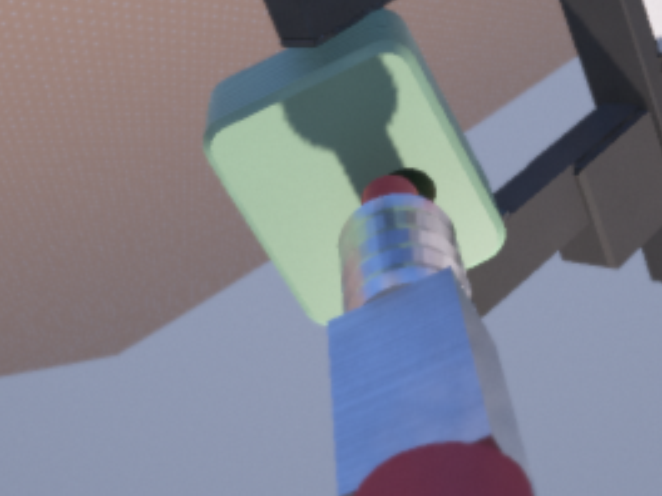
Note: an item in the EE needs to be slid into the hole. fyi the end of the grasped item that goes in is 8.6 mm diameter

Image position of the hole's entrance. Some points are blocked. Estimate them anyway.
(407, 193)

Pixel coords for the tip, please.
(389, 198)

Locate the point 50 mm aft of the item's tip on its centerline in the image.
(425, 406)

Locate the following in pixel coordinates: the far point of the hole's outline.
(411, 218)

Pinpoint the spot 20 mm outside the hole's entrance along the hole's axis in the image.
(421, 263)

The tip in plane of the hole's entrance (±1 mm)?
yes

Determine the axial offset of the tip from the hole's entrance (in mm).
0.2 mm

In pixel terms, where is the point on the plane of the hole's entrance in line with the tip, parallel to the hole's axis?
(389, 198)

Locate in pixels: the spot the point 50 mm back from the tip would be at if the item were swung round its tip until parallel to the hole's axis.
(425, 406)
